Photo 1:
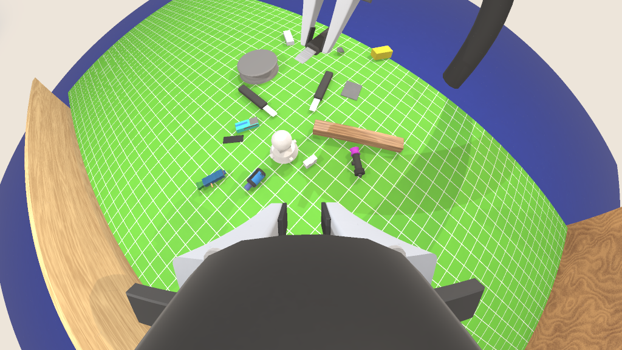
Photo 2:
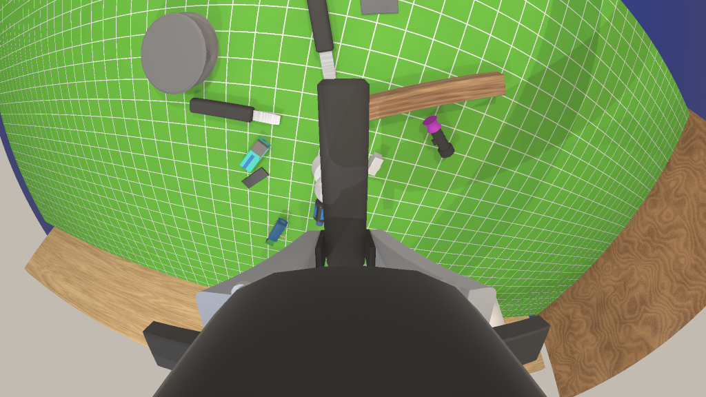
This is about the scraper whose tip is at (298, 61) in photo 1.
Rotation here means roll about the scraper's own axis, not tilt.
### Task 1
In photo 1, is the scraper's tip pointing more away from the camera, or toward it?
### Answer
Toward
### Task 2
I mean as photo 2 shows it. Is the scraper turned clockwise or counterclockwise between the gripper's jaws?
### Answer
Counterclockwise
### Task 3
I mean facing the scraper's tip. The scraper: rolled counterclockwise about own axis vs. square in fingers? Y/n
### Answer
No
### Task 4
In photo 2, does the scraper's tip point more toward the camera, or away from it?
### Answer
Away
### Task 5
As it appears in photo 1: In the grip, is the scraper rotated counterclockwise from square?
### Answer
No
